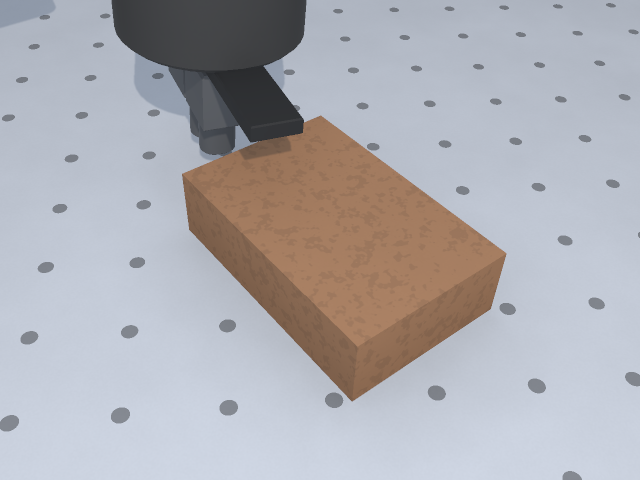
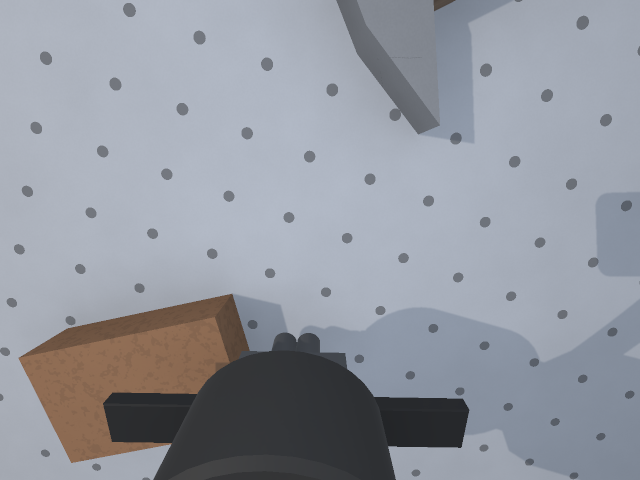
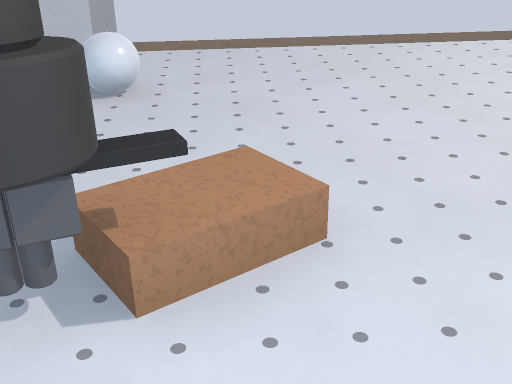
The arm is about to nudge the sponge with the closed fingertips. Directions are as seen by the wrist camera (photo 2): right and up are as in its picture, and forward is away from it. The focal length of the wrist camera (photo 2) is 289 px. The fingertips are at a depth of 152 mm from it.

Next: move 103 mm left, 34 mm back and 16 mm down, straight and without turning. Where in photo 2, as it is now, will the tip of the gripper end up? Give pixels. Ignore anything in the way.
[38, 413]

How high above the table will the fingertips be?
49 mm

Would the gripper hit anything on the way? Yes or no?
Yes

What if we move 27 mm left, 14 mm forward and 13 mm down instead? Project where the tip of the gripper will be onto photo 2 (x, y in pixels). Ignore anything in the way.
[252, 357]
